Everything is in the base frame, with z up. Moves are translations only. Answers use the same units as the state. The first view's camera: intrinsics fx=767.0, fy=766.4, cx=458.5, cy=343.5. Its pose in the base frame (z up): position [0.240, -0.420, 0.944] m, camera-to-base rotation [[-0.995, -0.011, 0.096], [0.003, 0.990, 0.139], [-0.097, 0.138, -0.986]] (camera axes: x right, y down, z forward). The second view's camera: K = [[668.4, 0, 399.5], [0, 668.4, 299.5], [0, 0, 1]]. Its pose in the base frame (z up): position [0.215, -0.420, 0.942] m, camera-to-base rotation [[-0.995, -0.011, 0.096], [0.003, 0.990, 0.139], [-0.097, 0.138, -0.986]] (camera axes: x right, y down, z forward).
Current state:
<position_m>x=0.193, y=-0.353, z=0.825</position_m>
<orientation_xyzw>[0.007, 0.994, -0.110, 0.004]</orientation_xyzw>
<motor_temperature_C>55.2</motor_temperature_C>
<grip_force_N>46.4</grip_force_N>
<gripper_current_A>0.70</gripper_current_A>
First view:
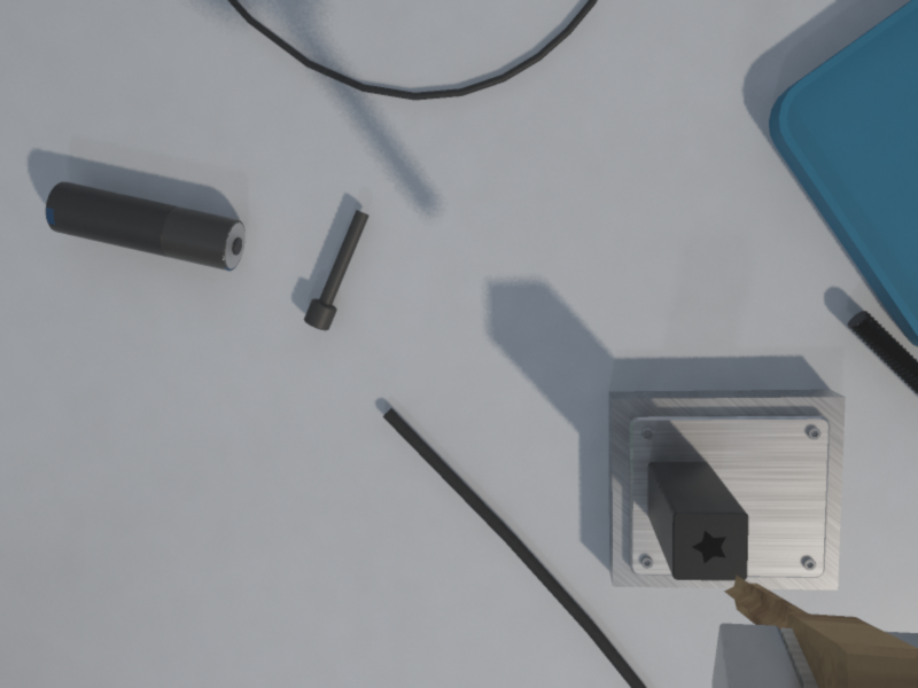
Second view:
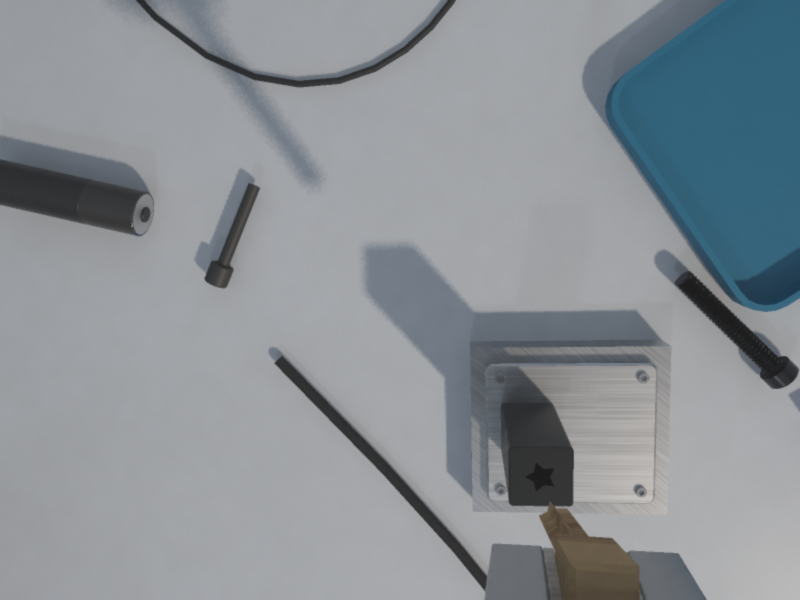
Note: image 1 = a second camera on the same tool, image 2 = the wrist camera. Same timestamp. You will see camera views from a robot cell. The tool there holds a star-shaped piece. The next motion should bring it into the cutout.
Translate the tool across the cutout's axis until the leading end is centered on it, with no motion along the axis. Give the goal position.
x=0.193, y=-0.350, z=0.825
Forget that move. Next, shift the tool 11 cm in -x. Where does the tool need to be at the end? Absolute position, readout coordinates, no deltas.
x=0.083, y=-0.353, z=0.825
